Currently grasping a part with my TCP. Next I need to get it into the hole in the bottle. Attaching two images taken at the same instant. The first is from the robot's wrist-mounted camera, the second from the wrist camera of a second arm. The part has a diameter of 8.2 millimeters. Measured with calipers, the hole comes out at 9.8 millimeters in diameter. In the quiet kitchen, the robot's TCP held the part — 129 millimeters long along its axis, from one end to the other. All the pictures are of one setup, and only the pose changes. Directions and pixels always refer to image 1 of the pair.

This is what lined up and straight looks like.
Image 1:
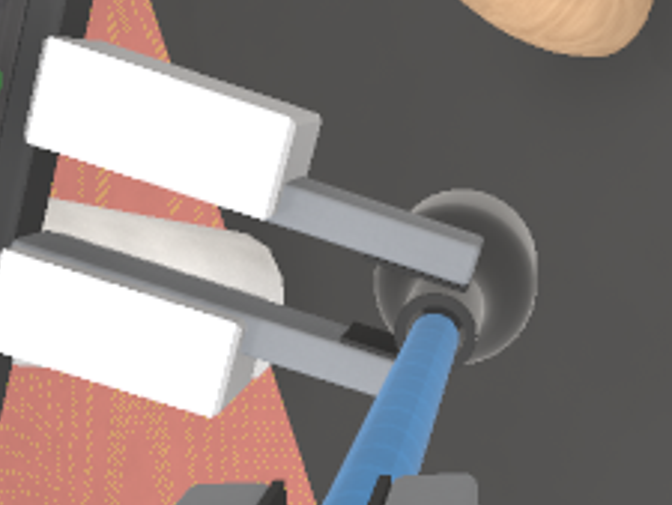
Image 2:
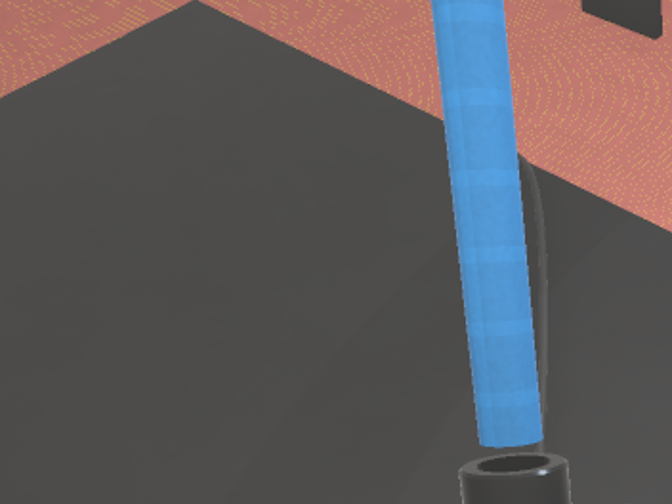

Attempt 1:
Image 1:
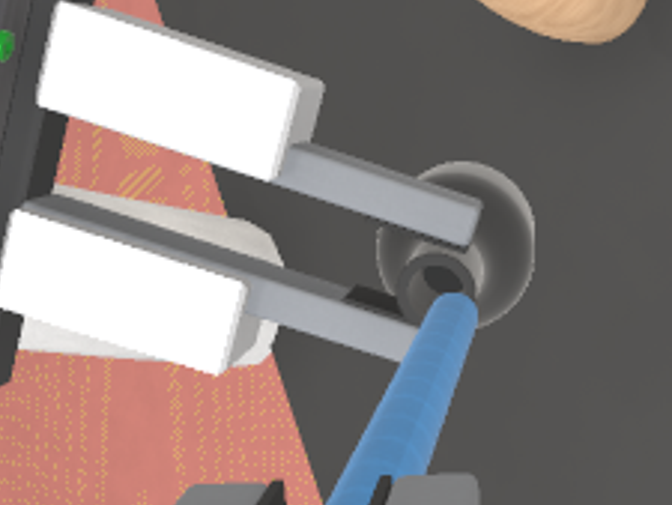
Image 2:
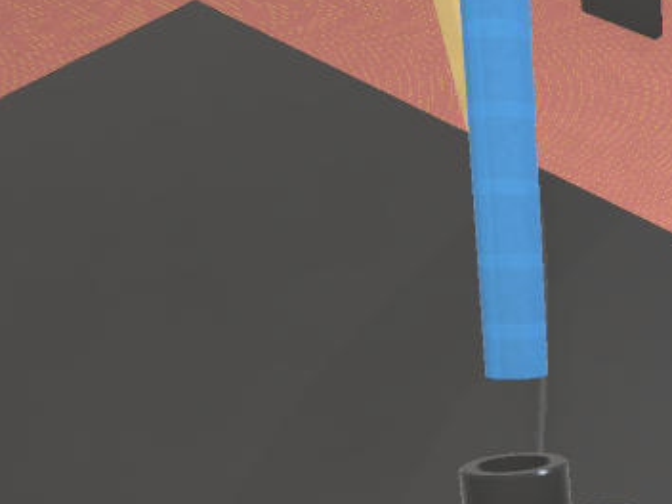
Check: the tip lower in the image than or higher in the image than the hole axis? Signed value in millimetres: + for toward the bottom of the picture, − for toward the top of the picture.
2

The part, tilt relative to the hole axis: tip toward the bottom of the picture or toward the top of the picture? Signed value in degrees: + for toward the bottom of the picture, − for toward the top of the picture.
-2
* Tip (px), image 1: (453, 316)
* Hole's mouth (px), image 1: (436, 293)
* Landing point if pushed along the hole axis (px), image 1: (457, 305)

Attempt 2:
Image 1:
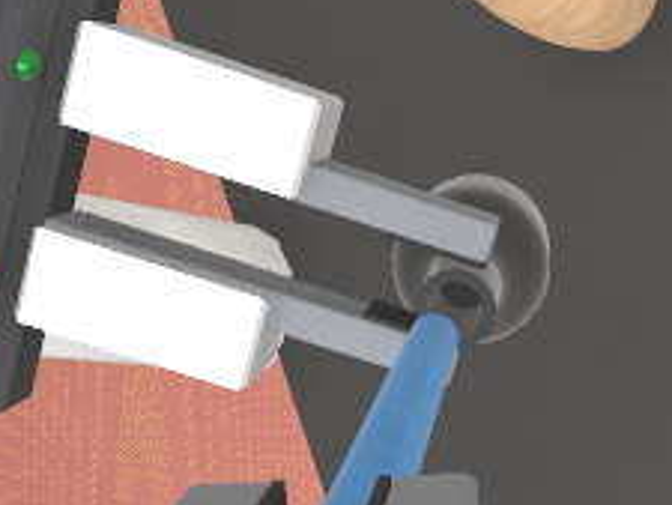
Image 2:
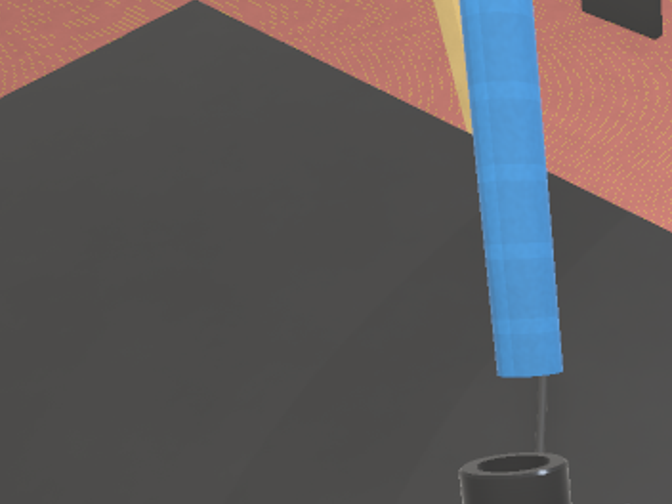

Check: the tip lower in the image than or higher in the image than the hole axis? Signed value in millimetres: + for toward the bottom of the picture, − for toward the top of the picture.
3

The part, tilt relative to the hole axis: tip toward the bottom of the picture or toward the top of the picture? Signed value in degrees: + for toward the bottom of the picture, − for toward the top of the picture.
0
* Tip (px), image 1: (434, 337)
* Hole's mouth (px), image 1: (455, 309)
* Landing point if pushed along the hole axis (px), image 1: (439, 325)
